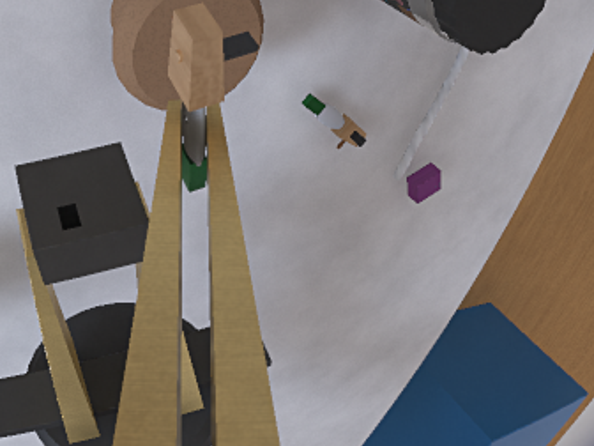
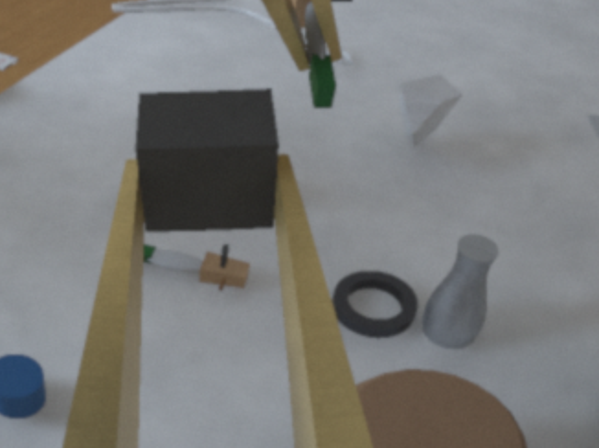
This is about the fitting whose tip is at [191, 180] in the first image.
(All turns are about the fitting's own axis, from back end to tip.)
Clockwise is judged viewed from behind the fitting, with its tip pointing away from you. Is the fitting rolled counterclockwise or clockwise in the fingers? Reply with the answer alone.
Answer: Counterclockwise
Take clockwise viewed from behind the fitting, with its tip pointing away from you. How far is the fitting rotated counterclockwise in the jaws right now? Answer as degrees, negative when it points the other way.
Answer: 23
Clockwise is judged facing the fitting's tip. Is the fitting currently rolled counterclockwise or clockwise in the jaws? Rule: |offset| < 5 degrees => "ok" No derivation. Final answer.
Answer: Clockwise
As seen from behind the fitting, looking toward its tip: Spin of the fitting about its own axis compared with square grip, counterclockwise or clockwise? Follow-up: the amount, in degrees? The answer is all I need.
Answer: Counterclockwise, 23 degrees
